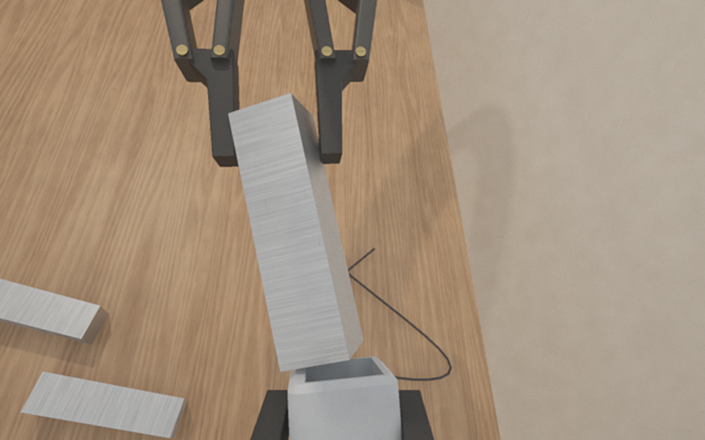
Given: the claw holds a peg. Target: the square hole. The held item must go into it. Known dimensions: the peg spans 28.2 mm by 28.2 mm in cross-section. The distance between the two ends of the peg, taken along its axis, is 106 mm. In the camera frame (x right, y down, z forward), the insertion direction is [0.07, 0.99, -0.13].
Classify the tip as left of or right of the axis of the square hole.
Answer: left

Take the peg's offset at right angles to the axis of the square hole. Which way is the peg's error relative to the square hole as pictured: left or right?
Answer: Left

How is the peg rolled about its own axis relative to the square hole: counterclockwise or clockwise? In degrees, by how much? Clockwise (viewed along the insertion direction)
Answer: clockwise, 20°

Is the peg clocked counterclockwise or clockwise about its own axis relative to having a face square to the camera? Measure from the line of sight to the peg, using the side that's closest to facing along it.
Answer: clockwise

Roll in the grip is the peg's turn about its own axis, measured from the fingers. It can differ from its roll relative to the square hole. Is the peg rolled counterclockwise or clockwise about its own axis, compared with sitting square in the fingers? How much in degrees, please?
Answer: clockwise, 20°

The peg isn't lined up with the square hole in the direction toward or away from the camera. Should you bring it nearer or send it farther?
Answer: Nearer

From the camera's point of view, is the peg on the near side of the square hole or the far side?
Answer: The far side.

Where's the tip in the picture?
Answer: (324, 354)

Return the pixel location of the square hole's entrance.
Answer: (341, 368)

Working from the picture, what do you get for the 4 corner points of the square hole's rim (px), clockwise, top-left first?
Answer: (305, 363), (370, 357), (384, 374), (304, 382)

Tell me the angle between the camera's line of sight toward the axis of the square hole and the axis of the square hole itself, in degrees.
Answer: 76°

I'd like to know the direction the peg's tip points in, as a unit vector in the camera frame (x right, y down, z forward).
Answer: [0.22, 0.97, -0.10]

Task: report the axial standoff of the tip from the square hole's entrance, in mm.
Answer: 4.3 mm

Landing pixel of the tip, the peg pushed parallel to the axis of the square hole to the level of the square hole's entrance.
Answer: (325, 365)

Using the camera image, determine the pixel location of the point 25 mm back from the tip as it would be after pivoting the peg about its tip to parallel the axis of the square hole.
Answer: (321, 293)
